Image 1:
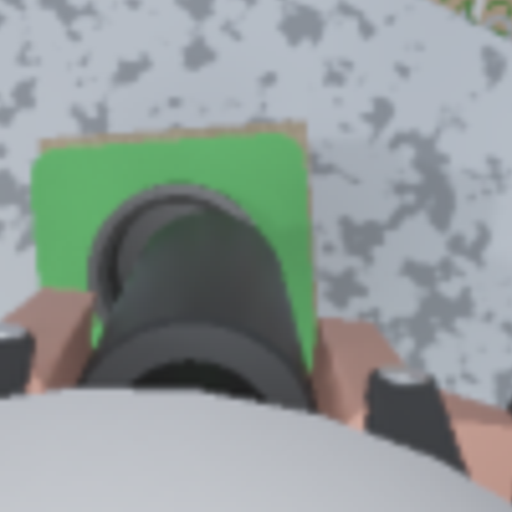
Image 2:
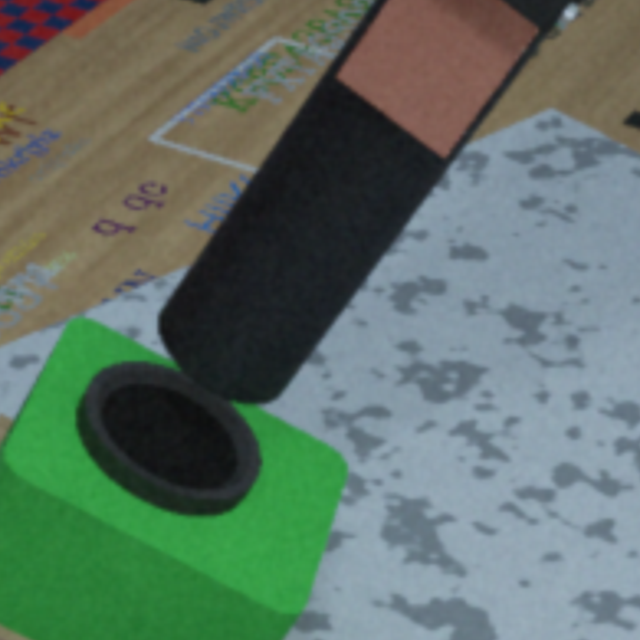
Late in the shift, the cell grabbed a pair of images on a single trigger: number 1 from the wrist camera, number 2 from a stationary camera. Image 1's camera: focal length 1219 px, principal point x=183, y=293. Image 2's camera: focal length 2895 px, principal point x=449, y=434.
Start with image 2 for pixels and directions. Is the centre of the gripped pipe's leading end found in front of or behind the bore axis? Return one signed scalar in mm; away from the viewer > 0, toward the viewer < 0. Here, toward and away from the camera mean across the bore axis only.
+6.6
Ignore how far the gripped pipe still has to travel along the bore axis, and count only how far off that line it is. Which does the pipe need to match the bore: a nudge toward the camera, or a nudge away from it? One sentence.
It needs a nudge toward the camera.
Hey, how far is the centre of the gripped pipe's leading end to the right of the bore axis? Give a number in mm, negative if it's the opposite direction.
+0.1
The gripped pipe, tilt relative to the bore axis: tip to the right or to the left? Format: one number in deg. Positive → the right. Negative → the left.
-4
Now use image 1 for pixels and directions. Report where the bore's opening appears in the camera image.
x=178, y=275
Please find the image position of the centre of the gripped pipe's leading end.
x=208, y=286
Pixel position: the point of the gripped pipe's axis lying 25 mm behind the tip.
x=206, y=311
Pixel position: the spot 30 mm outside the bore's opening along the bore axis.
x=170, y=292
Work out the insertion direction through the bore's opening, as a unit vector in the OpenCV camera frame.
[0.04, -0.12, 0.99]
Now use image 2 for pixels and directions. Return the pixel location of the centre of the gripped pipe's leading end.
x=222, y=350
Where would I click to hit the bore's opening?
x=174, y=428
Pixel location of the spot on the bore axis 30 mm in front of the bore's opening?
x=240, y=319
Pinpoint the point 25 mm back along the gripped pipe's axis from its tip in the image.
x=285, y=261
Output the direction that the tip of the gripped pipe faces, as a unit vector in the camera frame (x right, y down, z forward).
[-0.53, 0.66, 0.53]
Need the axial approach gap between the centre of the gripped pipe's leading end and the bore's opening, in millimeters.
17.2
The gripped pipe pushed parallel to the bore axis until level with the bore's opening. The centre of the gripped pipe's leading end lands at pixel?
x=185, y=412
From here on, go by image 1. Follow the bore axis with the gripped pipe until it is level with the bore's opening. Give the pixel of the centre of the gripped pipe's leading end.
x=210, y=276
